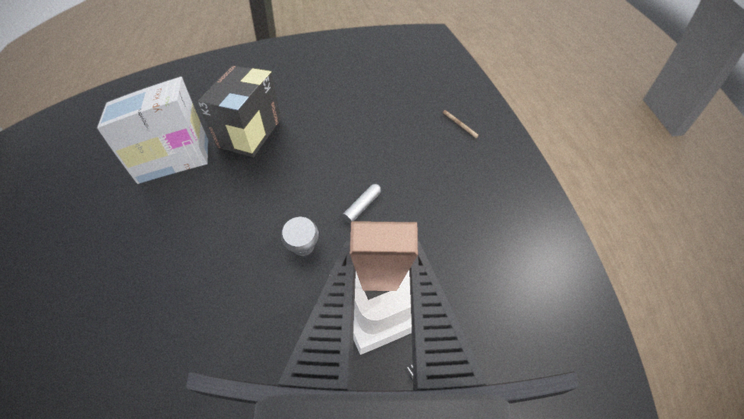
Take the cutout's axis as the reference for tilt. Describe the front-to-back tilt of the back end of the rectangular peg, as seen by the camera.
Leaning toward the camera
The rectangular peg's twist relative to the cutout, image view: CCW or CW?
CW
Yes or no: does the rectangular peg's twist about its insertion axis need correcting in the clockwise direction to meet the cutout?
No
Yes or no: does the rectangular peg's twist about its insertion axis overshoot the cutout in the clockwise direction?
Yes
